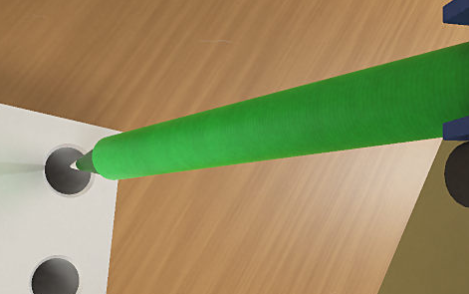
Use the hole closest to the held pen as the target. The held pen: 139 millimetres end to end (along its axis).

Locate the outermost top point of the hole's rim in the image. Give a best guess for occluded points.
(64, 147)
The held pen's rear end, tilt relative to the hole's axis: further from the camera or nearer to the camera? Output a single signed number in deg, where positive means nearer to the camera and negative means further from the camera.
0
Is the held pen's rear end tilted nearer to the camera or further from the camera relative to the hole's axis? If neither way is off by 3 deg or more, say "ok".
ok
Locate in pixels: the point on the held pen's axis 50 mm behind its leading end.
(182, 144)
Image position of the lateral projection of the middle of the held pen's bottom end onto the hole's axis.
(72, 170)
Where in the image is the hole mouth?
(69, 170)
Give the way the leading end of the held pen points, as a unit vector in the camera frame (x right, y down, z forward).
[-0.66, 0.01, 0.75]
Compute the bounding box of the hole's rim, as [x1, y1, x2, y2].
[45, 146, 92, 194]
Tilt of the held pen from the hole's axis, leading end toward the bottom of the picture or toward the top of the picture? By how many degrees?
0 deg
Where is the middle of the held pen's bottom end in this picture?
(72, 166)
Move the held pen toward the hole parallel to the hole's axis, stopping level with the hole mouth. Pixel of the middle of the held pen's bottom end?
(69, 166)
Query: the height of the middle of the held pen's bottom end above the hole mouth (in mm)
1.6 mm
